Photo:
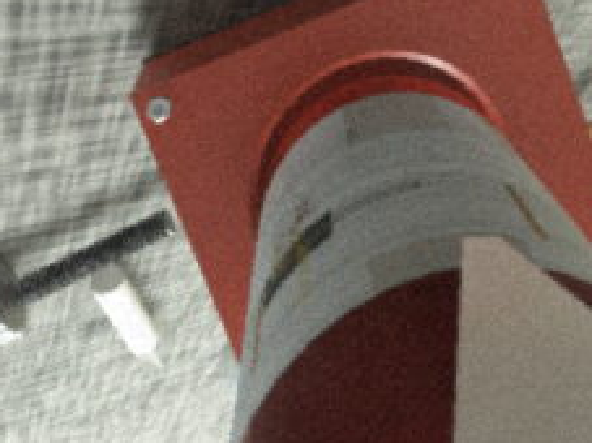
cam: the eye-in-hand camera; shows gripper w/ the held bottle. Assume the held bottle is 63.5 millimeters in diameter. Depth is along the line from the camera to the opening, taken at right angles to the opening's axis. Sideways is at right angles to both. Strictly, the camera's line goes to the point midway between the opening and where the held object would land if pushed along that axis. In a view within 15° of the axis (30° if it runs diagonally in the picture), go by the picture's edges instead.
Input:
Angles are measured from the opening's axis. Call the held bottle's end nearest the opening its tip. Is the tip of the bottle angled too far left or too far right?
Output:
Too far right
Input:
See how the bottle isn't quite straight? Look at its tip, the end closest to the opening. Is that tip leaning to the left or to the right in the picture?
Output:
Right
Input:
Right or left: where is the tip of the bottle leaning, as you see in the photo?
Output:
right
